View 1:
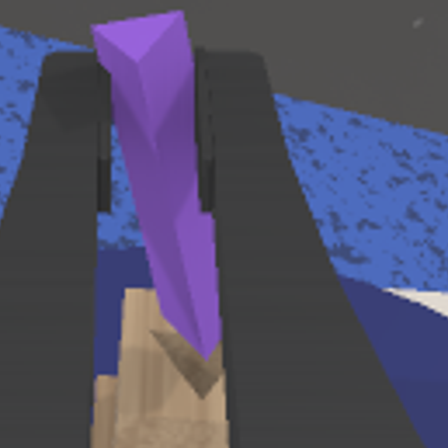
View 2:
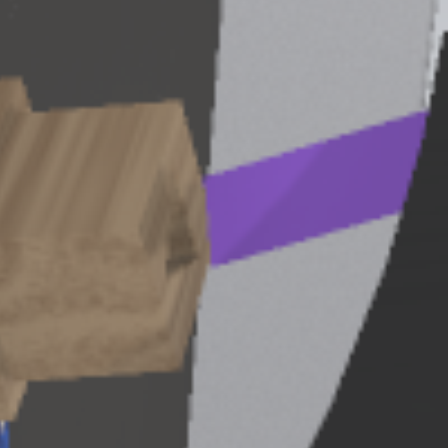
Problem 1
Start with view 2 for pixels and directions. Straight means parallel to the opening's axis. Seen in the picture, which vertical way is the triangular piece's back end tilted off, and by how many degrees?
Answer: Up, 11°
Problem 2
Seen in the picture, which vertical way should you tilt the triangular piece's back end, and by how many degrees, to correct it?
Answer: Down, 11°
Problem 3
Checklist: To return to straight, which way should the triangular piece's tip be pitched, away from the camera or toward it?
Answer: The tip should be pitched 10° toward the camera.
